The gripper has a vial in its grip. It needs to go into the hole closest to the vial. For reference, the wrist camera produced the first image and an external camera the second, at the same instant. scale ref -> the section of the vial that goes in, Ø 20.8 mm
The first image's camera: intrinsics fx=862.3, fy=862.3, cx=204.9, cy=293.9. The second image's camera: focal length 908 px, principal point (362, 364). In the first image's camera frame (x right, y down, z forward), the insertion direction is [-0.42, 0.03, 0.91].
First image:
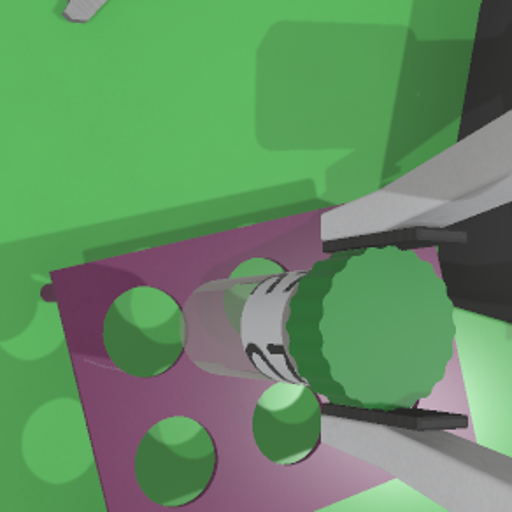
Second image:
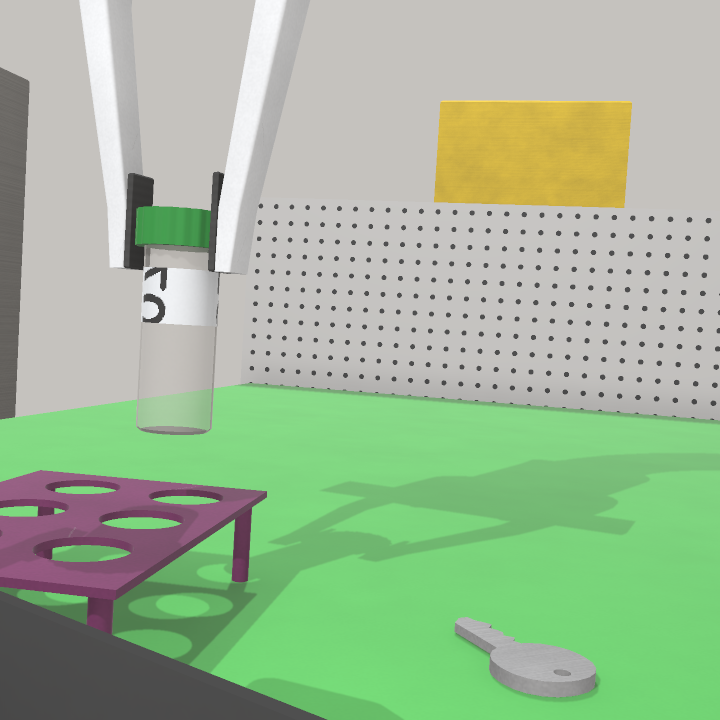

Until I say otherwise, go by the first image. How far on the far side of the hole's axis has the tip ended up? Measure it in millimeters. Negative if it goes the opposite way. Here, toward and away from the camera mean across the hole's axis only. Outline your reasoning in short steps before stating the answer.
The first image: tip at (220, 327), hole at (146, 331)
The second image: tip at (173, 430), hole at (186, 496)
Let g be the gap along the axis, d the offset away from the first image's camera, and s the offset downward in the first image
s ≈ -1.4 mm
In the first image it looks 16.2 mm out along the axis: 0.36 g + 0.93 d + 0.01 s = 16.2
In the second image it looks 18.2 mm out along the axis: 0.98 g - 0.16 d + 0.11 s = 18.2
Solving: g = 20.3 mm, d = 9.6 mm
Final answer: 9.6
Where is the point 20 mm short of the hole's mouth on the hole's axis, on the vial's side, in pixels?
(179, 332)
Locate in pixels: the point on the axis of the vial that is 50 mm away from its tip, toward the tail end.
(351, 328)
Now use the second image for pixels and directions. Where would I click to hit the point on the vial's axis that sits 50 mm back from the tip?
(183, 251)
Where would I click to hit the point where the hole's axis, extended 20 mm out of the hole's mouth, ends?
(190, 428)
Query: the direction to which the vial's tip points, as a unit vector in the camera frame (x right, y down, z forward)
[-0.06, 1.00, 0.05]
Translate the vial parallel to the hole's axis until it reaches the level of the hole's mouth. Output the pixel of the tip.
(170, 502)
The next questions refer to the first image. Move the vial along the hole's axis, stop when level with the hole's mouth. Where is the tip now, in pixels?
(184, 326)
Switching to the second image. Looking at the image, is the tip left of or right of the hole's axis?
Left
